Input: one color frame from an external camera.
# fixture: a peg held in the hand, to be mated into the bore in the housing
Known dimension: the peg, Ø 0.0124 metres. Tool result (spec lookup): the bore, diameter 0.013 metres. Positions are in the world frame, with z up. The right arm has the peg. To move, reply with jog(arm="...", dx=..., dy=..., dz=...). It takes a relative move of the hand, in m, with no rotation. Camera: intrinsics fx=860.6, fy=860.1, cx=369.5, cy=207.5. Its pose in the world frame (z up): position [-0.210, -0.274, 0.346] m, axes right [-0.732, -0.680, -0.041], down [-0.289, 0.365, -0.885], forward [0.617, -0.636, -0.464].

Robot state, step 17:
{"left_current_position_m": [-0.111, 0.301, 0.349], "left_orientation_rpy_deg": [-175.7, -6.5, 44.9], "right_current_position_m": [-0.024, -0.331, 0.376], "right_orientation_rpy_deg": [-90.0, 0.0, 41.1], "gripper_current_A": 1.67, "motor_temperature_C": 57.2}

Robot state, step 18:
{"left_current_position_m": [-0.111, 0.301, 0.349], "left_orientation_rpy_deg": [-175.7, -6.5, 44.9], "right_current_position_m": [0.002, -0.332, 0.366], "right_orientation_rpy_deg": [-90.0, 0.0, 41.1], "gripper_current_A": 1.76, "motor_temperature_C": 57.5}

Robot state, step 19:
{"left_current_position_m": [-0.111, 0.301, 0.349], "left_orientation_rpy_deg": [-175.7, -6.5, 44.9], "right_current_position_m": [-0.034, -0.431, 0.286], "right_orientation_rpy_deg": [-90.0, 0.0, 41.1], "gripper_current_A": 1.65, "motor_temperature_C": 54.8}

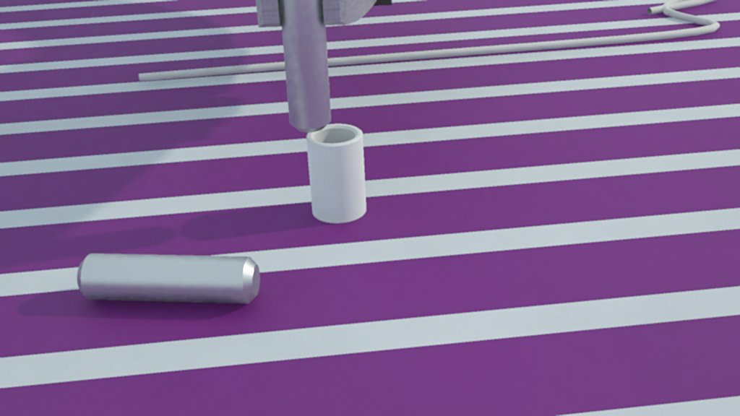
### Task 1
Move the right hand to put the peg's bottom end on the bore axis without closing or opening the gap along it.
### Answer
jog(arm="right", dx=-0.003, dy=-0.007, dz=0.000)
